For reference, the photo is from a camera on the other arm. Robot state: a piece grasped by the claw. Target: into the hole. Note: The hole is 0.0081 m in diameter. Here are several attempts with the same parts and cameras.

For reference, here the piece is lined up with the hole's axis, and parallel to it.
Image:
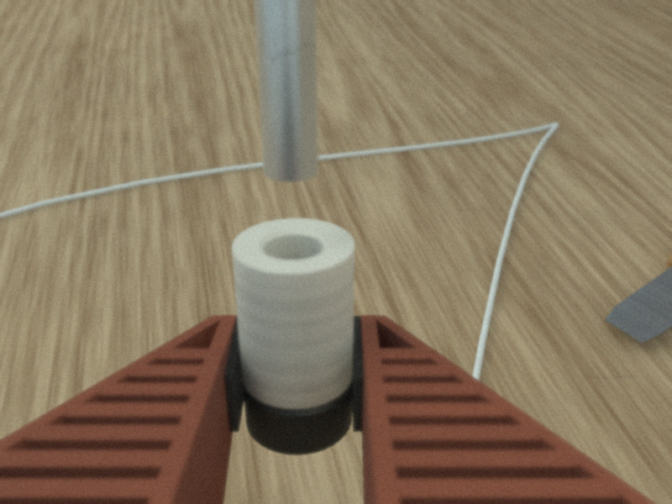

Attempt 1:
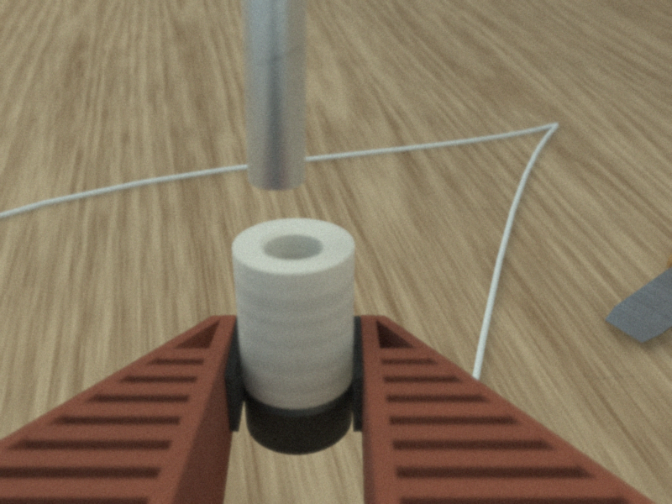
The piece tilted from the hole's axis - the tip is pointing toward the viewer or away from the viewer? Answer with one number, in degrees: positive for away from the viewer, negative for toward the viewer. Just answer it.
+3.0
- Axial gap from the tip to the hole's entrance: 11.0 mm

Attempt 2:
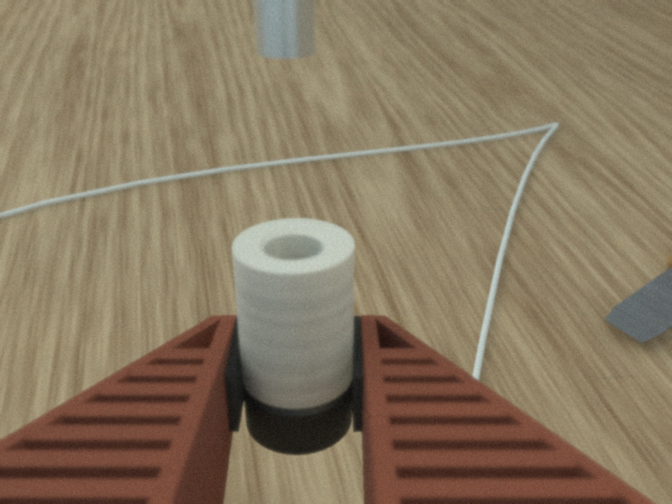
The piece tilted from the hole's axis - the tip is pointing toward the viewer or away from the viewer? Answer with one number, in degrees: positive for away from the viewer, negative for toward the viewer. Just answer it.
0.0
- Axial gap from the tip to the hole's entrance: 25.4 mm

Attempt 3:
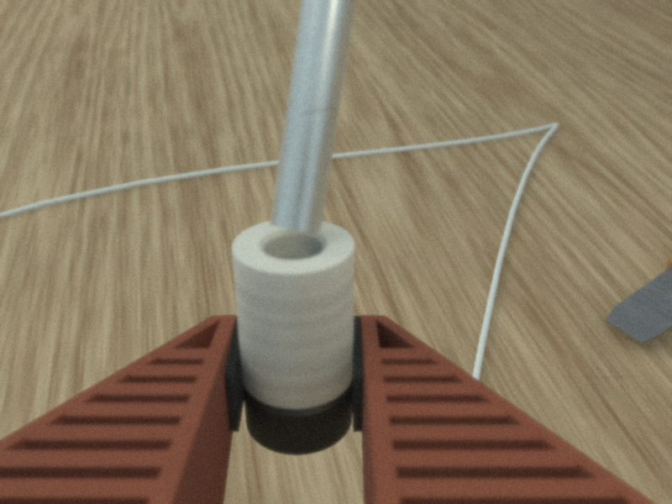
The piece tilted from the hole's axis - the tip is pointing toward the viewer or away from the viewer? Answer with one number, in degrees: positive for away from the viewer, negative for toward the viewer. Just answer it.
-21.7
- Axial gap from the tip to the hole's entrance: 1.6 mm

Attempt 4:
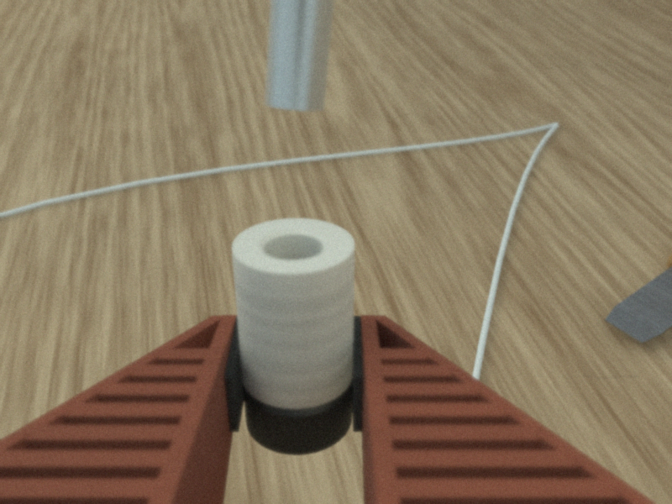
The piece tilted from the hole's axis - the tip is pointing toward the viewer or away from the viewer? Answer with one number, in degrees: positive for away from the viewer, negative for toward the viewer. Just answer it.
-8.8
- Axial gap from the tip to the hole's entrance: 19.9 mm

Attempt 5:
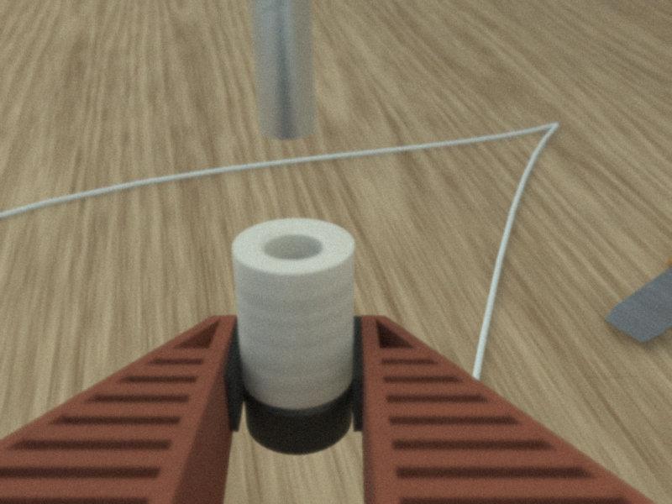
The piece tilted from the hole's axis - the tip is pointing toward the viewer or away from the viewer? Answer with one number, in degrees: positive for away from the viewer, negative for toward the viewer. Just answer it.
+3.7
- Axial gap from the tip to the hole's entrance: 16.1 mm

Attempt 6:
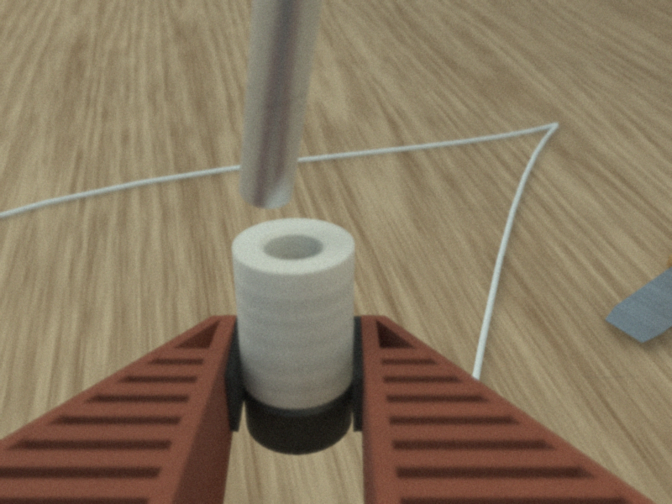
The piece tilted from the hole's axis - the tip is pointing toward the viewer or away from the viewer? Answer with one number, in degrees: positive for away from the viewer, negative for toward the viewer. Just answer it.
+19.4
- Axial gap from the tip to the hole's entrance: 8.0 mm

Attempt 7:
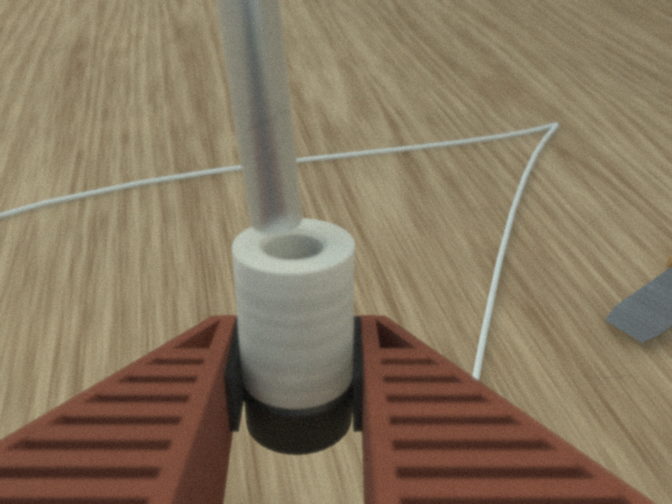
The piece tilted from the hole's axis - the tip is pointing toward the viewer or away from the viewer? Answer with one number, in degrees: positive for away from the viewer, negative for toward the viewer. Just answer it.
+6.8
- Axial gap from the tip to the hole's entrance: 3.0 mm
